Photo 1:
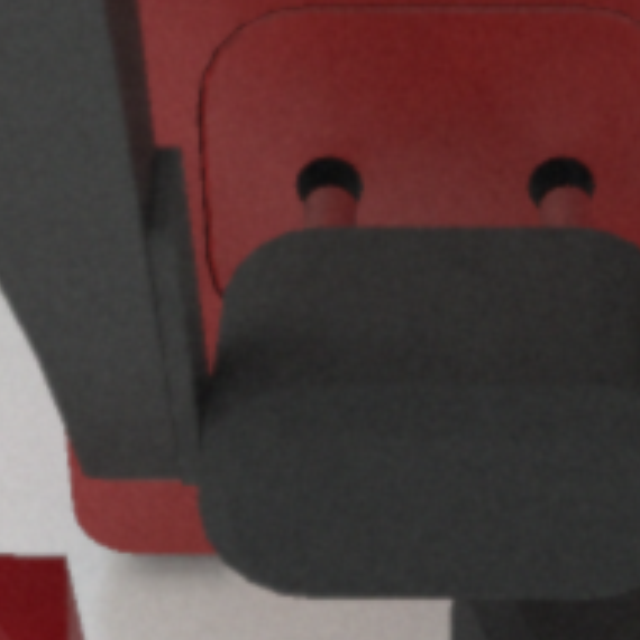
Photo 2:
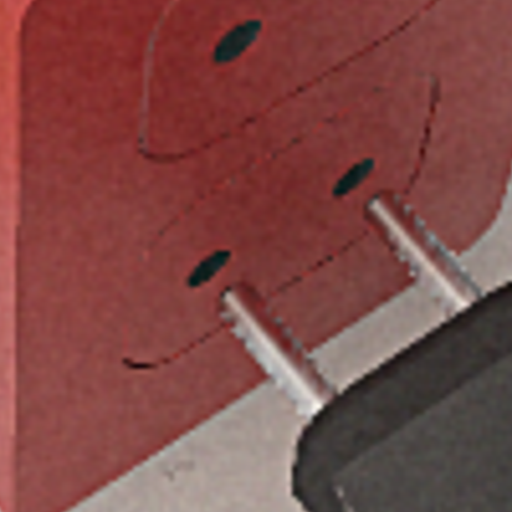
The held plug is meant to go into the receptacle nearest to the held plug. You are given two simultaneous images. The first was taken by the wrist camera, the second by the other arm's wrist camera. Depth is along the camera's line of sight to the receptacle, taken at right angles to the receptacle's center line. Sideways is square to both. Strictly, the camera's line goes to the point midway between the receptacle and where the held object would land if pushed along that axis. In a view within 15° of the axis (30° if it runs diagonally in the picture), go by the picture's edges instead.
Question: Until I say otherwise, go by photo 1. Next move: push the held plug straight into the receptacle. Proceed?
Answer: Yes. It's lined up and straight, so slide it straight in.
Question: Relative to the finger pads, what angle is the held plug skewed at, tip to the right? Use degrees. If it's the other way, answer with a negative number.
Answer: 0.0
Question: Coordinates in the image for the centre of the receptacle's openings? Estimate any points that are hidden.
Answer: [445, 186]
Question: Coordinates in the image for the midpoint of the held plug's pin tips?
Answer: [448, 207]
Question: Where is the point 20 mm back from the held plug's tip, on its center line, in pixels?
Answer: [448, 335]
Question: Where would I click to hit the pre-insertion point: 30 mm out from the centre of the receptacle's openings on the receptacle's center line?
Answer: [444, 380]
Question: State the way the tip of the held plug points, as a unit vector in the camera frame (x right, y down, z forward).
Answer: [0.00, -0.55, 0.83]
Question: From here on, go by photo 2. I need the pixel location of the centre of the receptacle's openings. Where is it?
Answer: [281, 222]
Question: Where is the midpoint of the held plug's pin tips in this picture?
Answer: [304, 246]
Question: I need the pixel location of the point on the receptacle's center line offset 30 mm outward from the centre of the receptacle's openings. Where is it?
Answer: [470, 445]
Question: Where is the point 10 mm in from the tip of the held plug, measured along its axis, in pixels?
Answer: [366, 319]
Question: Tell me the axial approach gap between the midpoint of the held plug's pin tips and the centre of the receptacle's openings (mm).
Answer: 3.5
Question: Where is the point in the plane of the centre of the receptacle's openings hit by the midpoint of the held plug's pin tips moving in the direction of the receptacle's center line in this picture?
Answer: [283, 222]
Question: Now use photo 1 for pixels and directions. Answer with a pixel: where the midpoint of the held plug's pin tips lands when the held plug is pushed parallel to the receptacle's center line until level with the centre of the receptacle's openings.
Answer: [448, 187]
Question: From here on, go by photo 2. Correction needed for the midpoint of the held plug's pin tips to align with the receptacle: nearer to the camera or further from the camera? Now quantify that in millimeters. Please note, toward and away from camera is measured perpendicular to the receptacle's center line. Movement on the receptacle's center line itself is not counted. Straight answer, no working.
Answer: 0.2 mm nearer
